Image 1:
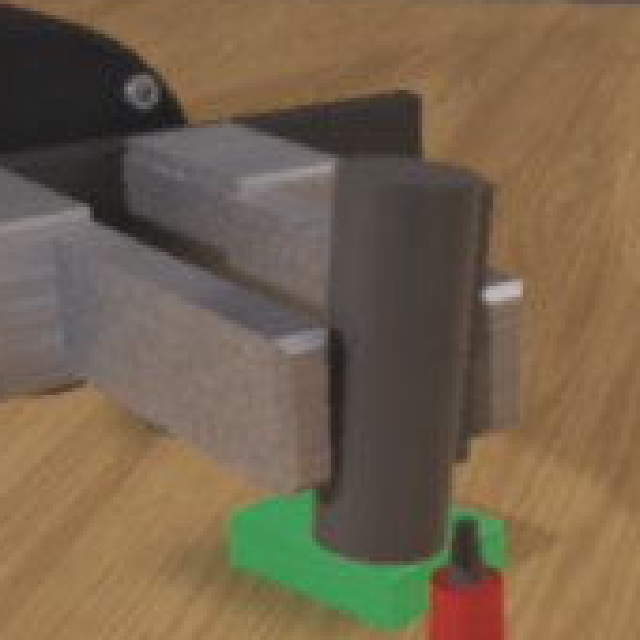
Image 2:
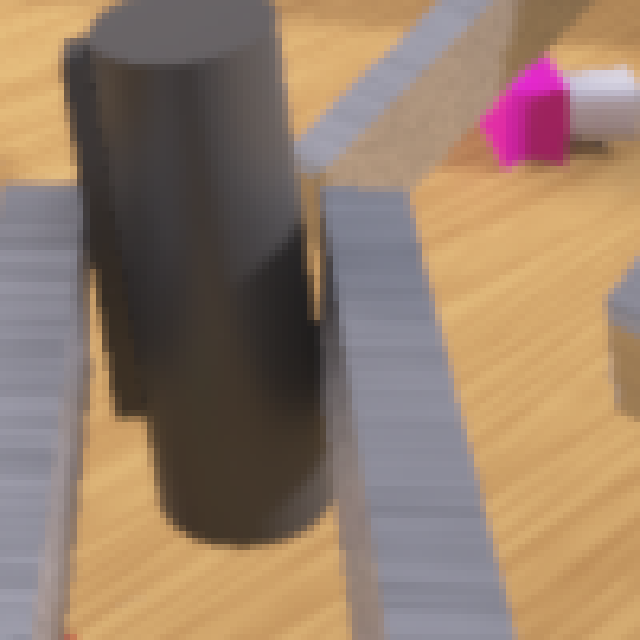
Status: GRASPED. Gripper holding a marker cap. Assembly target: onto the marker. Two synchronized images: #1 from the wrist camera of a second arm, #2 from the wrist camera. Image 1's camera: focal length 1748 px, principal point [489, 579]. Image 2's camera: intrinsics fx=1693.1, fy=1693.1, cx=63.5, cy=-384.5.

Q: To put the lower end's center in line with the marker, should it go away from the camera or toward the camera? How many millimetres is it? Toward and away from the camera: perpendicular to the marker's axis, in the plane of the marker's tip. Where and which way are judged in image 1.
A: Away, 15.5 mm
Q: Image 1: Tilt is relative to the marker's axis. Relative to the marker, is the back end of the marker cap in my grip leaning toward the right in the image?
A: Yes
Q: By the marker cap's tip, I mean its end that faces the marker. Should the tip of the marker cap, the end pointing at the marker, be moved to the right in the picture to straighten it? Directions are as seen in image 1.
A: Yes
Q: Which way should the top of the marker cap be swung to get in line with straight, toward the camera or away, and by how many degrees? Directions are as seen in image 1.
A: Toward the camera, 4°
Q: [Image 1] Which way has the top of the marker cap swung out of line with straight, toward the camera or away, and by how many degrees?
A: Away from the camera, 4°
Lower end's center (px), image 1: [379, 539]
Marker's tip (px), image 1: [465, 521]
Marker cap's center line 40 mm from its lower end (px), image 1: [407, 187]
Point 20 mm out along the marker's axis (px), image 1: [464, 368]
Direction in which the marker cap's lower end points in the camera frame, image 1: [-0.10, 0.91, 0.39]
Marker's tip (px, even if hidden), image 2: [37, 591]
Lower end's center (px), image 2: [247, 486]
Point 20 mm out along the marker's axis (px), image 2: [30, 371]
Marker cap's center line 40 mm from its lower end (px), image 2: [184, 42]
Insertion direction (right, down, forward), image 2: [0.03, 0.98, 0.18]
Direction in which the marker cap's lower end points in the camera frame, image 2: [0.15, 0.98, 0.15]
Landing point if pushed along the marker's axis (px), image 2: [248, 541]
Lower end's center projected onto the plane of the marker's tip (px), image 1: [380, 580]
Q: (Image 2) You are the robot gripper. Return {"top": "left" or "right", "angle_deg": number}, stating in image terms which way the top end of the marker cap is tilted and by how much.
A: {"top": "left", "angle_deg": 7}
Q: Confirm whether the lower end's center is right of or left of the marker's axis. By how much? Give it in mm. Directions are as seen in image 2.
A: Right, 17.7 mm
